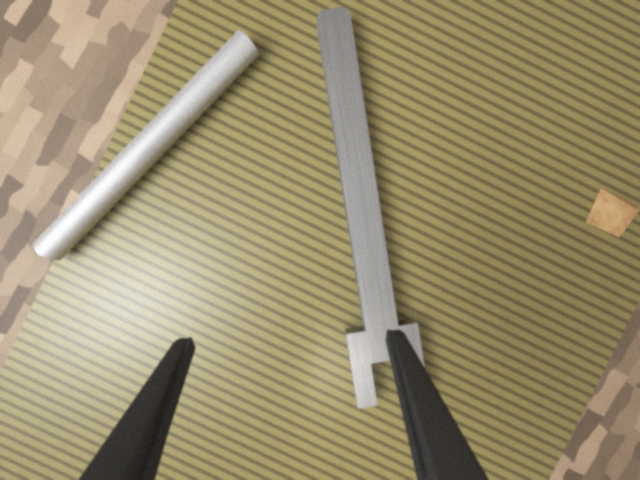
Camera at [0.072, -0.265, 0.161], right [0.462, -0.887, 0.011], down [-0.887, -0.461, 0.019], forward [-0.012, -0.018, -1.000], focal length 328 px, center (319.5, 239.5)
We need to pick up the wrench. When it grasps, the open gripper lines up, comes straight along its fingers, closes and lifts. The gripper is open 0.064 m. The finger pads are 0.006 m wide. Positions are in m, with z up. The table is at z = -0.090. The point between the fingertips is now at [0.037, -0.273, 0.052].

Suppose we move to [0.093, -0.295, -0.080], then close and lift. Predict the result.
It's held firmly, and lifts cleanly.

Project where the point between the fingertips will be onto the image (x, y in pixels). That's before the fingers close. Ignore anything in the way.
[365, 228]

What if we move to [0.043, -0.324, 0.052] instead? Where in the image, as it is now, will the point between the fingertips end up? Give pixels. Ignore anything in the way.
[431, 391]

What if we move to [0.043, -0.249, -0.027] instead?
[268, 267]
